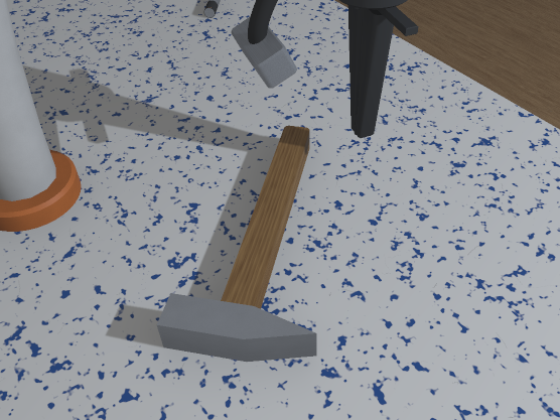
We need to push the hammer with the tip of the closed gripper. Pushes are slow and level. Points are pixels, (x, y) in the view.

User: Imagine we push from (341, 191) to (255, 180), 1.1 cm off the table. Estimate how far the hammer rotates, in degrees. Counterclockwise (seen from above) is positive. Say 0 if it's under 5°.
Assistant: 16
